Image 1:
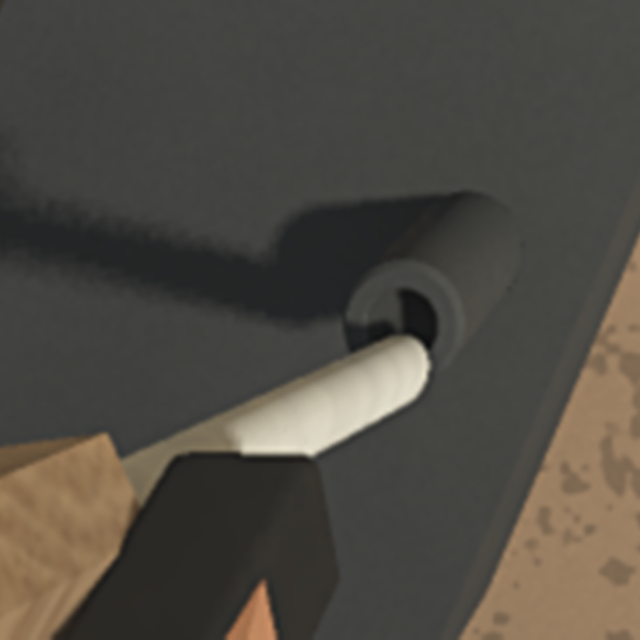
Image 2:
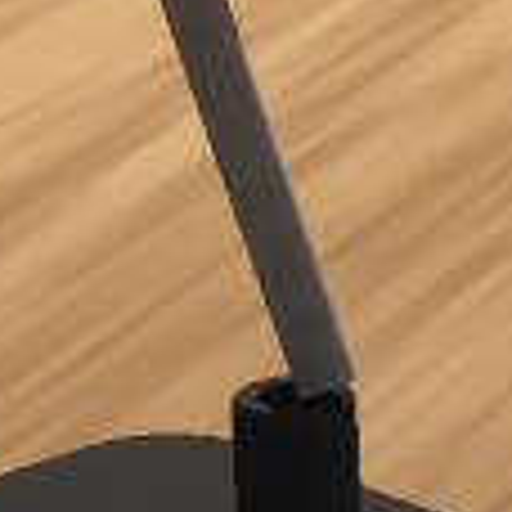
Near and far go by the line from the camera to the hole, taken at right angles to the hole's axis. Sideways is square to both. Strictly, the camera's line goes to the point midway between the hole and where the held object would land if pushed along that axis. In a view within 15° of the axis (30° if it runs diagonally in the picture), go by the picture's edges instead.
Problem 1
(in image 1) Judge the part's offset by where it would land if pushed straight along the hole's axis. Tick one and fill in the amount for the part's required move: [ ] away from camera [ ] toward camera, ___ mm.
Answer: Toward camera, 1.9 mm
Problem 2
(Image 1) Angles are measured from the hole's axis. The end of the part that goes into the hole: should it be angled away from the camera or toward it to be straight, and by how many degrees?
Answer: Toward the camera, 16°
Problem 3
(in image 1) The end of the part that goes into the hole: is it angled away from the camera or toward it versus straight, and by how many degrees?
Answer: Away from the camera, 16°
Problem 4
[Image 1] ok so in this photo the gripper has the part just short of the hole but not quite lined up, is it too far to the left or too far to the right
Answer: too far to the right
